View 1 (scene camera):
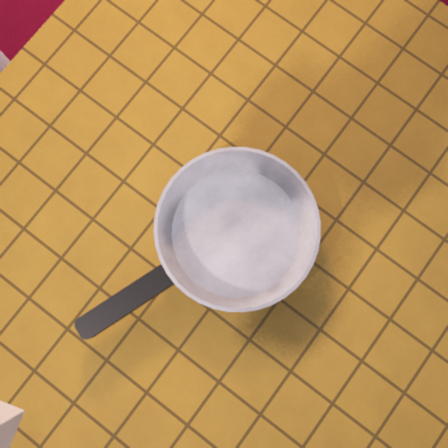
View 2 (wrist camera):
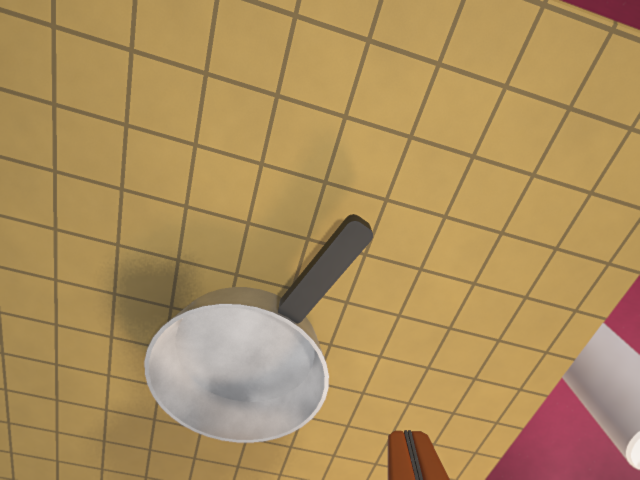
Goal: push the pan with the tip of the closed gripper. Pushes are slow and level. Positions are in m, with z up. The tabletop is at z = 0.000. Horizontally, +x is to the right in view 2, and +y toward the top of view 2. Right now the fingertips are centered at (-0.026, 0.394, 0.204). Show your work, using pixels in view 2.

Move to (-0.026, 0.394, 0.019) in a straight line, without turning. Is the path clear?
Path of the gripper's tip: (406, 435) to (355, 215)
Height above the table: 0.204 m to 0.019 m
After 0.169 m, a finger hits the pan at (356, 221).
Answer: No
